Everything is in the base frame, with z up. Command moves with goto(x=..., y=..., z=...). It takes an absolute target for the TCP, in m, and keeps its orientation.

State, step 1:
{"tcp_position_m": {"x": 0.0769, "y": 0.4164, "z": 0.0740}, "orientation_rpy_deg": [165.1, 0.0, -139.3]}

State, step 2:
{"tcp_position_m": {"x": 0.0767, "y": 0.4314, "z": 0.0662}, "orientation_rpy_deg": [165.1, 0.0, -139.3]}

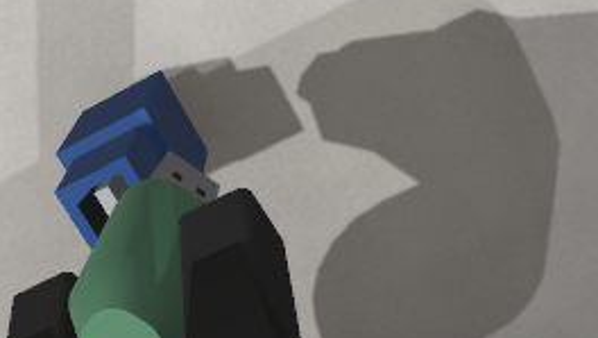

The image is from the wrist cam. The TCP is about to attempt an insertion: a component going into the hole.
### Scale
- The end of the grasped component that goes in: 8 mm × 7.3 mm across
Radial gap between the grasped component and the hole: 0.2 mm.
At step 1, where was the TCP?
{"x": 0.0769, "y": 0.4164, "z": 0.0740}
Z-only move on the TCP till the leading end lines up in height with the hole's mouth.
goto(x=0.0767, y=0.4314, z=0.0641)
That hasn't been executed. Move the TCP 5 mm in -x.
goto(x=0.0717, y=0.4314, z=0.0662)
